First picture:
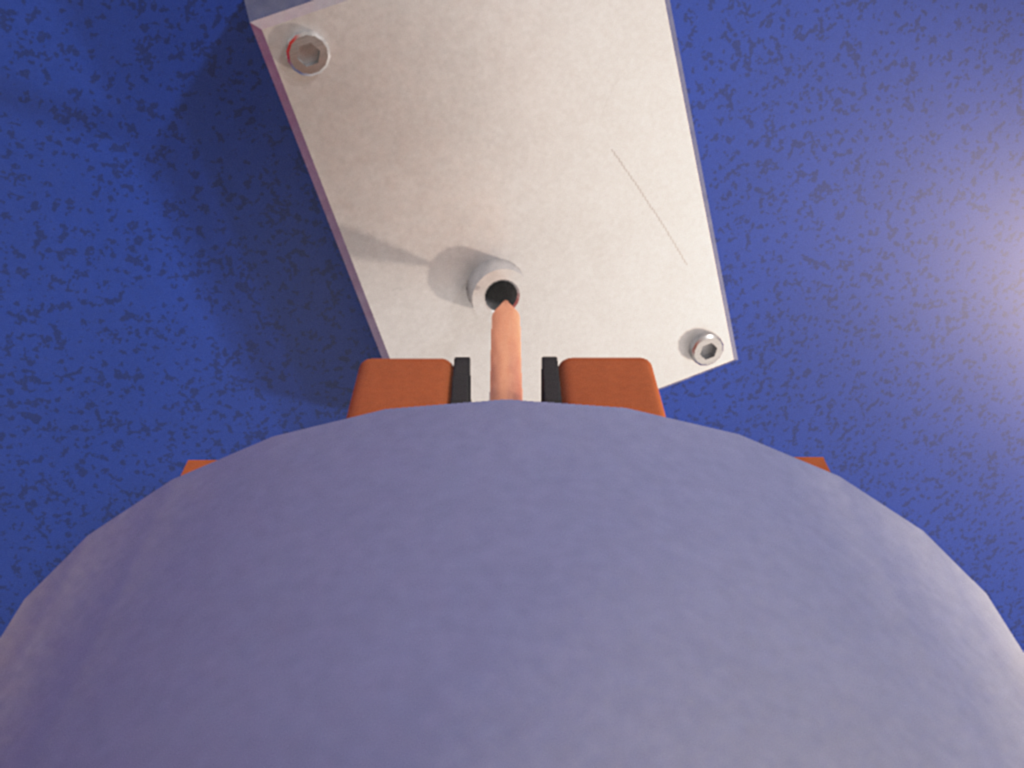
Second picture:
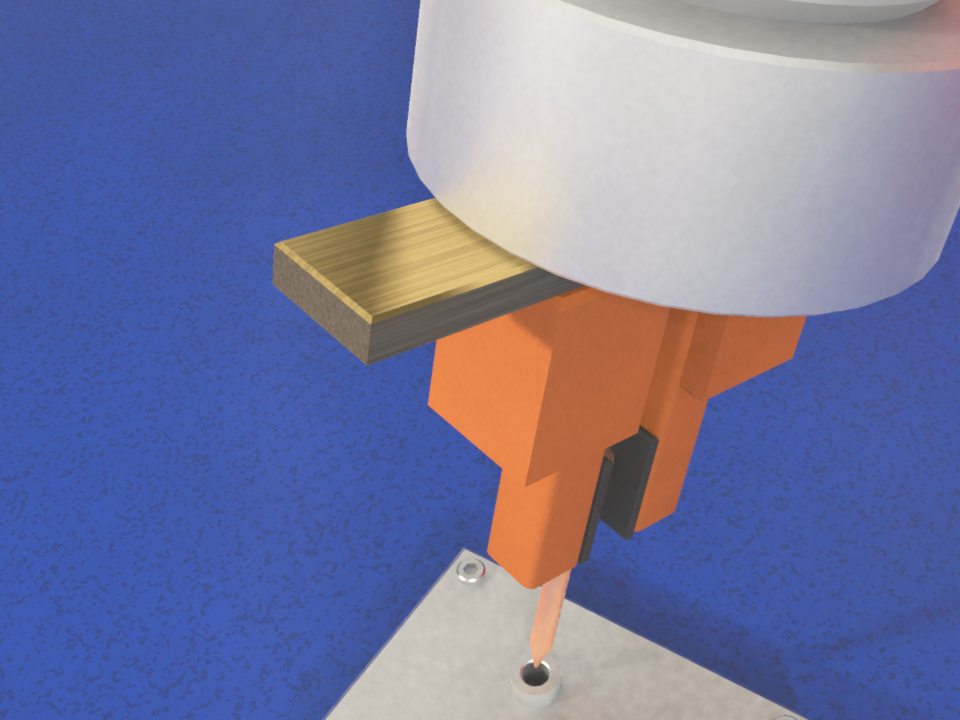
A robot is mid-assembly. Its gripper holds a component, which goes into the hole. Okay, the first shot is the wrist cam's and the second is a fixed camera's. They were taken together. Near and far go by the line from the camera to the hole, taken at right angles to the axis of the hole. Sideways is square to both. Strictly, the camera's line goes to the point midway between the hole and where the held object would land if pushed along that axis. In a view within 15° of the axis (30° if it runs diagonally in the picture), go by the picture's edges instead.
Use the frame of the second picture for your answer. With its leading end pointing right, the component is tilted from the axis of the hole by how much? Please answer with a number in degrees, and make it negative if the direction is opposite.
-12

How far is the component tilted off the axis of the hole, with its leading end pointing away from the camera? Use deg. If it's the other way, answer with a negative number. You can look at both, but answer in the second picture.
-8

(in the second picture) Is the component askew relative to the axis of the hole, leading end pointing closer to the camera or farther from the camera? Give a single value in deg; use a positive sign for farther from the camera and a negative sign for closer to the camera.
-8
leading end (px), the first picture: [505, 301]
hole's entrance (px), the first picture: [501, 296]
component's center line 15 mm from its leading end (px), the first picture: [505, 347]
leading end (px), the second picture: [535, 666]
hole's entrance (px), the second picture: [535, 672]
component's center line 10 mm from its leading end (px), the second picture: [545, 626]
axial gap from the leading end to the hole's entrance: 2 mm
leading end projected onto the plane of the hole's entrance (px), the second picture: [536, 673]
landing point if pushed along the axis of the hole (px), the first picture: [501, 295]
